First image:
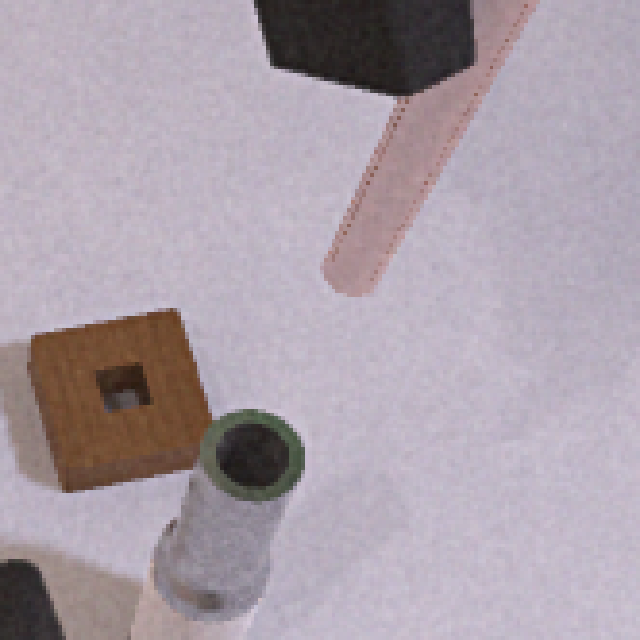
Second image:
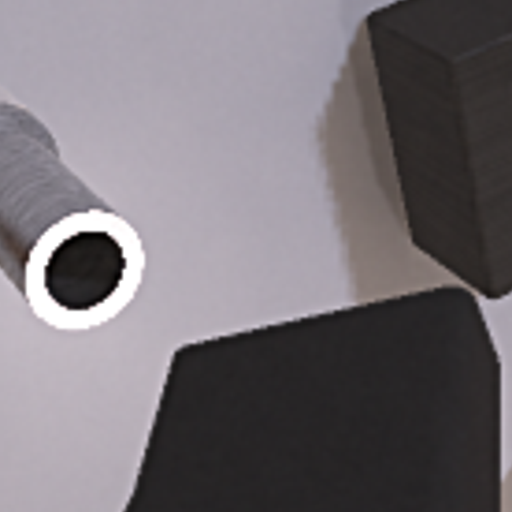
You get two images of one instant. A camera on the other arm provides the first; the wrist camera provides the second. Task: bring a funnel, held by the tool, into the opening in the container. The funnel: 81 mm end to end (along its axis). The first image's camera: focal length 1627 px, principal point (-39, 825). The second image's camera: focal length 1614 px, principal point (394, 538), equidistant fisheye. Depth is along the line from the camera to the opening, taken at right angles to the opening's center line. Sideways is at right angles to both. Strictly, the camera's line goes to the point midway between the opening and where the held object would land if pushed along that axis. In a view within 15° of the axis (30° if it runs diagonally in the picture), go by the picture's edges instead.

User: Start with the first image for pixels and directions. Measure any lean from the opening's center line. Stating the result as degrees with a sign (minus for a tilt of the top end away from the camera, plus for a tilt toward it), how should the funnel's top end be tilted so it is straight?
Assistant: +11°
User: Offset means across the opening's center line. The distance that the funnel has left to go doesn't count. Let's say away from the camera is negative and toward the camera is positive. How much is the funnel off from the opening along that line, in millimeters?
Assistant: +3 mm
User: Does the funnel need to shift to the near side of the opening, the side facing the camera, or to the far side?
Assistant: far
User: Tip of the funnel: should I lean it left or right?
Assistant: Right.
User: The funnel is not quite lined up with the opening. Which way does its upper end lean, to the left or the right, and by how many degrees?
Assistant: To the right, 4°
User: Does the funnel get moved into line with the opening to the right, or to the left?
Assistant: left
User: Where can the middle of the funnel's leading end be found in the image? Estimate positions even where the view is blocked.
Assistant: (349, 275)
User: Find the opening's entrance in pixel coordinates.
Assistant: (252, 455)
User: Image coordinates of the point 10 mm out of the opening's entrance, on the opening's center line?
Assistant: (265, 420)
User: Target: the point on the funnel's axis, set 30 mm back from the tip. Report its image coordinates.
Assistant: (451, 75)
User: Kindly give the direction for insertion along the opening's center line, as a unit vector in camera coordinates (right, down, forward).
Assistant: [-0.02, 0.30, 0.95]
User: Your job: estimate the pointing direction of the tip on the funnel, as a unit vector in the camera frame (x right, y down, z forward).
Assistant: [-0.16, 0.43, 0.89]
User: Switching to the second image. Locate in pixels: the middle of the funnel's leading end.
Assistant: (292, 431)
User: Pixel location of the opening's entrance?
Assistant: (84, 270)
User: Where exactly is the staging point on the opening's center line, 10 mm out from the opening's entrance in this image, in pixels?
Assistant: (114, 301)
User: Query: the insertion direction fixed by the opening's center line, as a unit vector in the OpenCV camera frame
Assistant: [-0.52, -0.52, 0.68]
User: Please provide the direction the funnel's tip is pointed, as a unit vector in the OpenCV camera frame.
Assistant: [-0.41, -0.41, 0.82]
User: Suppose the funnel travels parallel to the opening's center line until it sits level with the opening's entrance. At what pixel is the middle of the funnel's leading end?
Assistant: (111, 252)
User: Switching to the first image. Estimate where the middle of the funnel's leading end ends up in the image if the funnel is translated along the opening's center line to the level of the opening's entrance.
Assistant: (268, 475)
